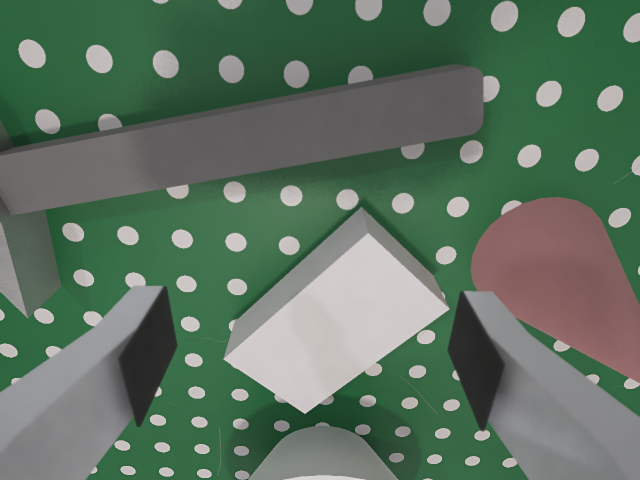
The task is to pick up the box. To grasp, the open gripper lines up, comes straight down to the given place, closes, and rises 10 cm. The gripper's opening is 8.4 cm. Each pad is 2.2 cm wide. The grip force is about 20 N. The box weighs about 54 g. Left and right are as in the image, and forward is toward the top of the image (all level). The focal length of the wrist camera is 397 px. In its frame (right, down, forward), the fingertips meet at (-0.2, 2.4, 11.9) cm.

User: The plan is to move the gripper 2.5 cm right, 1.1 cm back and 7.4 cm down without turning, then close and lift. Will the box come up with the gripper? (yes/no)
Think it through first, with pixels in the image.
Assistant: Open fingertips: (281, 238) and (456, 241)
Their height above the table: 2.9 cm
Way in: clear.
The fingers overlap it by 0.3 cm from their tips.
They meet a corner or a slope.
That's too steep for friction to hold.
Answer: no

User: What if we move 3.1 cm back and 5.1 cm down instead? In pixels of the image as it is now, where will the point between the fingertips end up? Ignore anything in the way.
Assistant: (315, 303)

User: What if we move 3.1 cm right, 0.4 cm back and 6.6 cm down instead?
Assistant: (382, 234)

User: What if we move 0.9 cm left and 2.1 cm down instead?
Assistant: (289, 281)

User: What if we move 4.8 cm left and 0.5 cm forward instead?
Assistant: (149, 305)
